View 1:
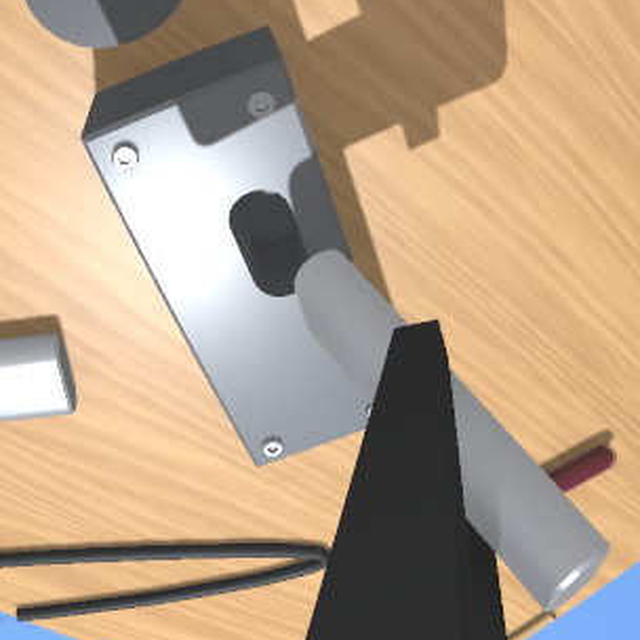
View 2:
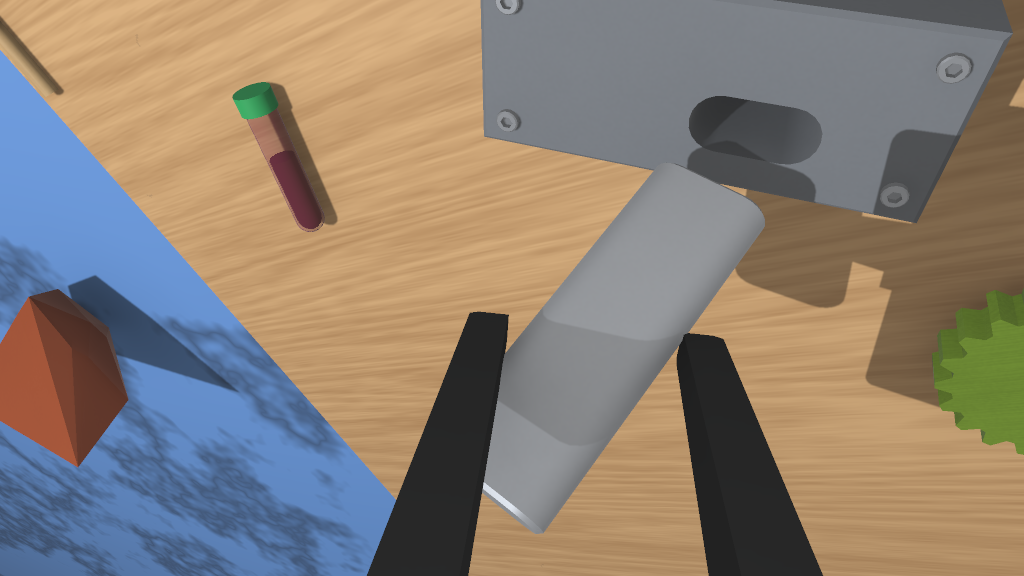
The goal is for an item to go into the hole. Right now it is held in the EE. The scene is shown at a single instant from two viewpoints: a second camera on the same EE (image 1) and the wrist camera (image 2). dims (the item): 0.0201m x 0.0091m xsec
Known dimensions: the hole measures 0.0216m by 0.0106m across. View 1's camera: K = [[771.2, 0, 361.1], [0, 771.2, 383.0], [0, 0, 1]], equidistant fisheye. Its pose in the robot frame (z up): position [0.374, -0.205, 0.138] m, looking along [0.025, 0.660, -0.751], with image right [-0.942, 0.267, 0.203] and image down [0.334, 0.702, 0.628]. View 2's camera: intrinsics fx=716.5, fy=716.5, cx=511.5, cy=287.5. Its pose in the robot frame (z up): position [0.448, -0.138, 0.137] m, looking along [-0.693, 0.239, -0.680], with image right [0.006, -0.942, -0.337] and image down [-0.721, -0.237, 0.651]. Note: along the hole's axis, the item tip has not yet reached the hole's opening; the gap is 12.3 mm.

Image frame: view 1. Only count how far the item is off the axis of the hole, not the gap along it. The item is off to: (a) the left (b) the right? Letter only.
b
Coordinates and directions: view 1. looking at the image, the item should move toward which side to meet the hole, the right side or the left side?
the left side
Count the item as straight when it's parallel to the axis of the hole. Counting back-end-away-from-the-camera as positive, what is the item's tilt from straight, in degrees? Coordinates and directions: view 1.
19 degrees
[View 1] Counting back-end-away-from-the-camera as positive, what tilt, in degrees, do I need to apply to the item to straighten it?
-19 degrees
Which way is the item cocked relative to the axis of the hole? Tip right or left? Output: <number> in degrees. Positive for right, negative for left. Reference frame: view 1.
-21
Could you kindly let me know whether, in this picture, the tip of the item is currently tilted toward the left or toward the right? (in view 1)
The tip is tilted toward the left.
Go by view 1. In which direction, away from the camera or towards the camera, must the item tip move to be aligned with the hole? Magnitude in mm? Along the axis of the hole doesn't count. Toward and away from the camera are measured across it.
Towards, 3.6 mm
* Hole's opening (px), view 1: (271, 245)
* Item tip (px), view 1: (323, 291)
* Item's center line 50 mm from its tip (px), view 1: (533, 531)
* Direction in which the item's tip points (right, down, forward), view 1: [-0.58, -0.68, 0.45]
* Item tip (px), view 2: (710, 194)
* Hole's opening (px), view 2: (753, 130)
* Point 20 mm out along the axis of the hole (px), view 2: (739, 198)
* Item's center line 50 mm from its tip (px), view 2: (523, 437)
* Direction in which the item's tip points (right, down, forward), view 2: [0.61, -0.73, 0.29]
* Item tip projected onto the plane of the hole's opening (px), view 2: (721, 155)
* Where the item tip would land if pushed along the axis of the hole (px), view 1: (311, 253)
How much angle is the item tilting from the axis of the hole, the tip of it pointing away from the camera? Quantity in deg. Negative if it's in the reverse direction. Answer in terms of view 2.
-20
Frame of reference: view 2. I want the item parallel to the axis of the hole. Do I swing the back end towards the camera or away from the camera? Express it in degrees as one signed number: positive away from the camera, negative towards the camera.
-20
